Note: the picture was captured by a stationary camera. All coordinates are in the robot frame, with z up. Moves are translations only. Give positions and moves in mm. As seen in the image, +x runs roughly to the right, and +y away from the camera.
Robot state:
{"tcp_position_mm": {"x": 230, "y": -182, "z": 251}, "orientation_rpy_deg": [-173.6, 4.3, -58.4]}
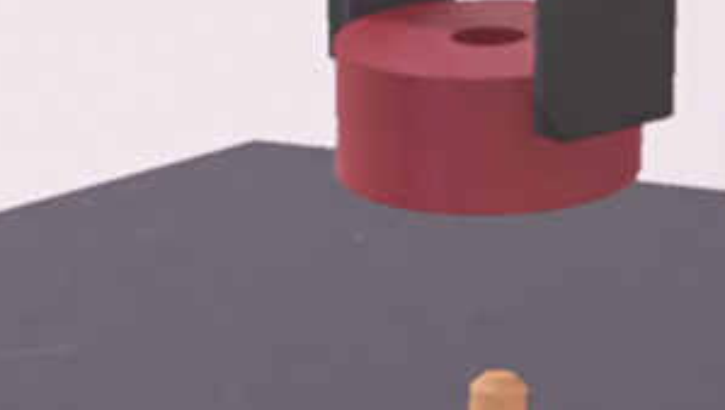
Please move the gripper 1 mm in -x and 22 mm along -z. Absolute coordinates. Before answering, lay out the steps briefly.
Now at {"x": 230, "y": -182, "z": 251}
Move by {"x": -1, "y": 0, "z": -22}
x: 230 - 1 = 229
y: -182 + 0 = -182
z: 251 - 22 = 229
Answer: {"x": 229, "y": -182, "z": 229}
